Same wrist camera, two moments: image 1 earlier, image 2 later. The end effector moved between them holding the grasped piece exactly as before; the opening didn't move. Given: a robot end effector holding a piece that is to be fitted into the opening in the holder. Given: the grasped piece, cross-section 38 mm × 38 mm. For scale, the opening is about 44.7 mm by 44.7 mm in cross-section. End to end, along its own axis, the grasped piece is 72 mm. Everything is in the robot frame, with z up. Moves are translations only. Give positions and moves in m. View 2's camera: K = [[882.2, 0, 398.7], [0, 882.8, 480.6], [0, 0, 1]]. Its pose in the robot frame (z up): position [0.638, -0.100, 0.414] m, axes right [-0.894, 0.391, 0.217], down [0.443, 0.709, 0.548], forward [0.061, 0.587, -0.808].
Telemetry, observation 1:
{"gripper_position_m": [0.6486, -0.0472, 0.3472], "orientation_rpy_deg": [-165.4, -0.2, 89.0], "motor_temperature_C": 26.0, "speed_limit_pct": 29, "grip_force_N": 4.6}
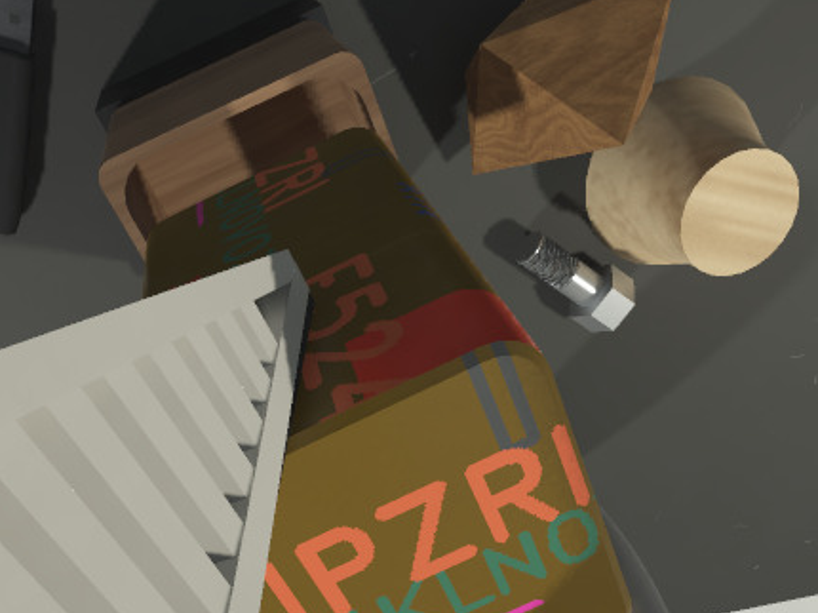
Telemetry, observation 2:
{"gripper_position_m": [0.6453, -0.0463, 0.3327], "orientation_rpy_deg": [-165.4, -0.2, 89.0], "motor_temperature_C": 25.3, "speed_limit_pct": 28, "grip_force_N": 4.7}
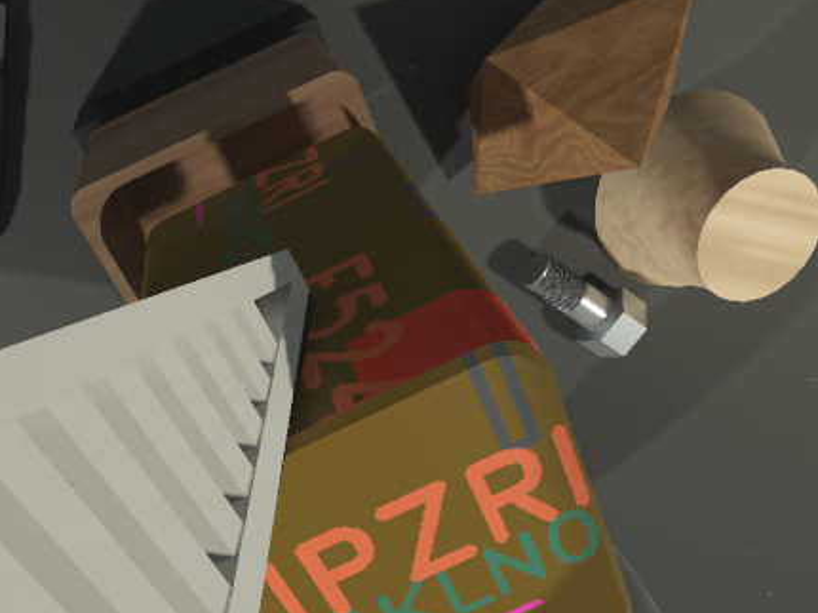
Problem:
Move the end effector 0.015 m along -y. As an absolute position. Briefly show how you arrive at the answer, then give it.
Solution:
Now at [0.6453, -0.0463, 0.3327]
Move by [0.0000, -0.0150, 0.0000]
x: 0.6453 + 0.0000 = 0.6453
y: -0.0463 - 0.0150 = -0.0613
z: 0.3327 + 0.0000 = 0.3327
So: [0.6453, -0.0613, 0.3327]

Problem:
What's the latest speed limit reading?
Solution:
28%
